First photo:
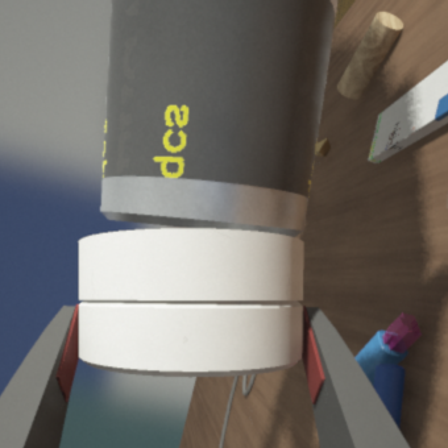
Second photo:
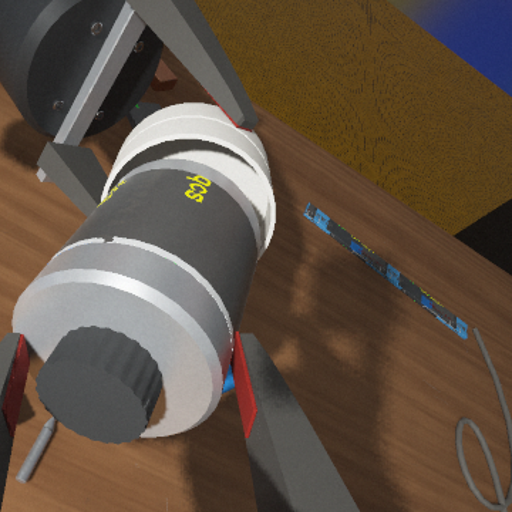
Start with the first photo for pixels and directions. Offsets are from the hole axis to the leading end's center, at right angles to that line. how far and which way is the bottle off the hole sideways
3 mm right
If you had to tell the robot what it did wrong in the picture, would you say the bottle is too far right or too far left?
I'd say it's too far right.
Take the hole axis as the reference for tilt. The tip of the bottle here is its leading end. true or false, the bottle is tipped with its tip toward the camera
false
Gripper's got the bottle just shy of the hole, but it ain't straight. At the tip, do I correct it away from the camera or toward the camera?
Toward
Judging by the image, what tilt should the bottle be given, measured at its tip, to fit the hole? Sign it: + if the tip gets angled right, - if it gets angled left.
5.3°
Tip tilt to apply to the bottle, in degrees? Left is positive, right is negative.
-5.3°
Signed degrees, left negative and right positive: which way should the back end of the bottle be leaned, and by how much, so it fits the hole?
-5.3°
